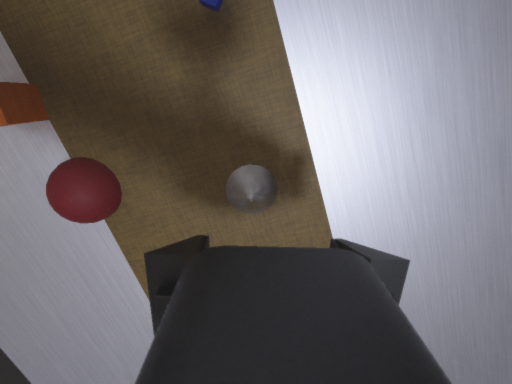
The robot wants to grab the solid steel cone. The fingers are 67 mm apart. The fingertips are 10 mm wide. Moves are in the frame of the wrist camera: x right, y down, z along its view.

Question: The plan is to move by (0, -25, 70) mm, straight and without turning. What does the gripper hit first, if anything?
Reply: Nothing

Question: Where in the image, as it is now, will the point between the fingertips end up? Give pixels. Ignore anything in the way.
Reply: (265, 197)

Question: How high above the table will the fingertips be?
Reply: 26 mm
